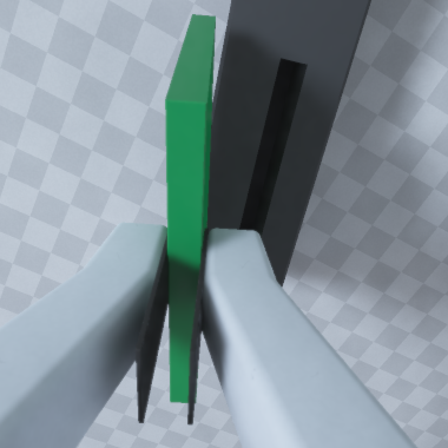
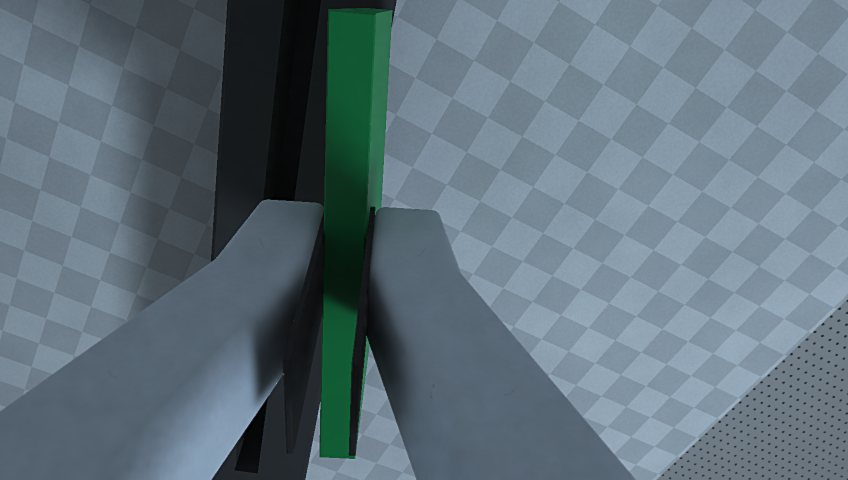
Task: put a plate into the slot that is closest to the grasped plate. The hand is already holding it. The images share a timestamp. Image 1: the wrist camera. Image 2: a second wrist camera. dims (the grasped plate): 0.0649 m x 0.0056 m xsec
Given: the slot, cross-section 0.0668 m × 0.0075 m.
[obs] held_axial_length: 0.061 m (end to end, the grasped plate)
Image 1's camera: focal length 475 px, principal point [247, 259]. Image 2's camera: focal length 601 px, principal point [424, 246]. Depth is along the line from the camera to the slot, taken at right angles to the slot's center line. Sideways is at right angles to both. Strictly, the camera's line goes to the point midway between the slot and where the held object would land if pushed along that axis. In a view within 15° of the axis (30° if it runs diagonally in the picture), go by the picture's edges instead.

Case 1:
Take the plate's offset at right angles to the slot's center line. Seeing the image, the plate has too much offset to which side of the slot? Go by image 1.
The left
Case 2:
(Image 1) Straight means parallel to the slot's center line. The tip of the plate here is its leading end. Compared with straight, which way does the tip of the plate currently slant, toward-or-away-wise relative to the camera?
Toward the camera
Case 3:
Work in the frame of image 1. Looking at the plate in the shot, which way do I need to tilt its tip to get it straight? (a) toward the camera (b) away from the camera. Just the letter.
b
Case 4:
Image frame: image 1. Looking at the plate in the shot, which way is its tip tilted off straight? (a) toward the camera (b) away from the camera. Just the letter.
a
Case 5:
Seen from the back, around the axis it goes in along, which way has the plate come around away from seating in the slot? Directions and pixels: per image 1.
Counterclockwise
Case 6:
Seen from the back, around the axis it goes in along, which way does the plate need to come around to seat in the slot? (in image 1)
Clockwise
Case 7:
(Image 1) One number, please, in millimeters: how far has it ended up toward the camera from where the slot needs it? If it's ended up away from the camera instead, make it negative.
+11.8 mm
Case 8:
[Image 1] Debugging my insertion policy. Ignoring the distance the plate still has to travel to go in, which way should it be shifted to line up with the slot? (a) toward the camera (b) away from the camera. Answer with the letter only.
b
